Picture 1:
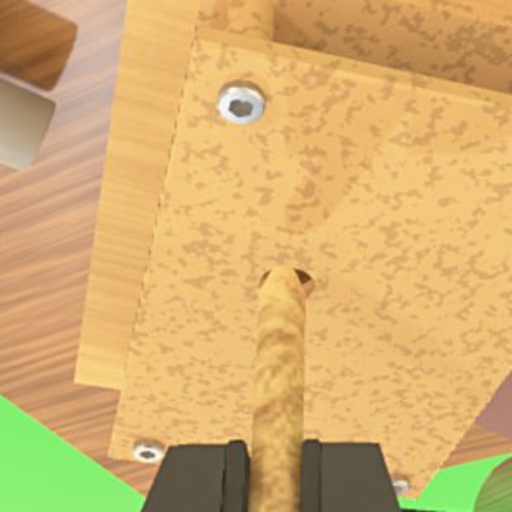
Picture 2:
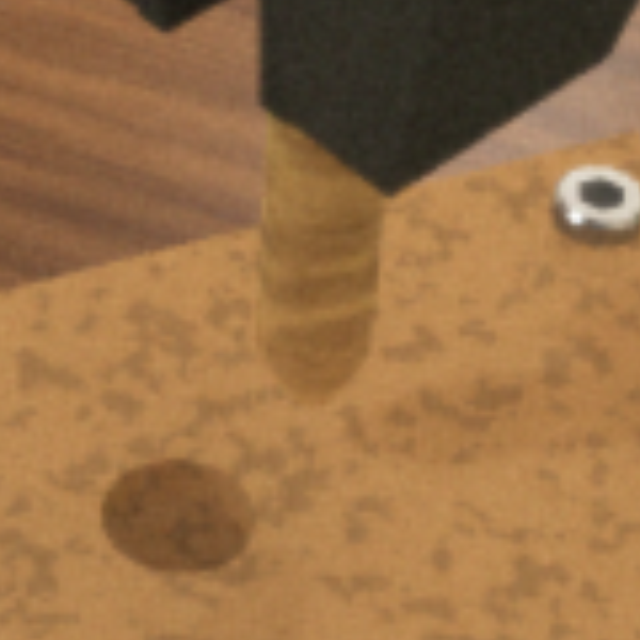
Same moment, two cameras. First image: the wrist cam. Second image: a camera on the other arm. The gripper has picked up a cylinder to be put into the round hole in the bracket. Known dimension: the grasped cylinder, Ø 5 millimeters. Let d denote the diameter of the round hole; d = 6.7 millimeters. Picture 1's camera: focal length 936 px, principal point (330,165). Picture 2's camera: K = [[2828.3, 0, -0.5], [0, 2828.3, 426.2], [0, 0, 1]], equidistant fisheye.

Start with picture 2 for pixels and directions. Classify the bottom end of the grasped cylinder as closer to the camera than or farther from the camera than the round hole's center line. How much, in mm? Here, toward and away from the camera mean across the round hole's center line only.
Farther, 4.9 mm
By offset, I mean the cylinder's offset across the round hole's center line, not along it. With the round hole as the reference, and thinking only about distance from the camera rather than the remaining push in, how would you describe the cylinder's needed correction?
Closer to the camera
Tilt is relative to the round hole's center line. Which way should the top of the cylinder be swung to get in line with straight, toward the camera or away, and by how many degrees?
Away from the camera, 2.8°
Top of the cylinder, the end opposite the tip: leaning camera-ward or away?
Camera-ward
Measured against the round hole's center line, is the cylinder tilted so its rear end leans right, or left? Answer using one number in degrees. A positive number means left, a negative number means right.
1.4
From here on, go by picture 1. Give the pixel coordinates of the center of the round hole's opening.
(287,285)
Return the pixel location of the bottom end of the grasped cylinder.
(283,271)
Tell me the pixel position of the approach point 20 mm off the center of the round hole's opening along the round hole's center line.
(278,441)
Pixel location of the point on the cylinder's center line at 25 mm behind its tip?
(275,495)
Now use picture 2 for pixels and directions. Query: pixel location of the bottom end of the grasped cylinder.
(310,385)
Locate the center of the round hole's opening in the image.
(178,515)
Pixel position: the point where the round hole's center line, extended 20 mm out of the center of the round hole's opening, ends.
(203,154)
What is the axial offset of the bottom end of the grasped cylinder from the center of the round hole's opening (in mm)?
3.7 mm
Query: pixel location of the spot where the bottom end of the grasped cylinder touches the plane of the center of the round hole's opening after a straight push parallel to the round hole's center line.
(303,445)
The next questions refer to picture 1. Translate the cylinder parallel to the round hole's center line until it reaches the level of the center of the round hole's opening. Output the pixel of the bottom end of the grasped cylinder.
(284,246)
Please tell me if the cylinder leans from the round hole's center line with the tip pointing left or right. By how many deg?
Left, 1.3 deg
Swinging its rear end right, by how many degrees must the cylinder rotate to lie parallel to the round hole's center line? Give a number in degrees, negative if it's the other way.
-1.3
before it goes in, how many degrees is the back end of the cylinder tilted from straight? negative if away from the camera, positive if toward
-2.9°
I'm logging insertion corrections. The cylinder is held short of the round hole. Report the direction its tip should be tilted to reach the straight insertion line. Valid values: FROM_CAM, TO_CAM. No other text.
FROM_CAM
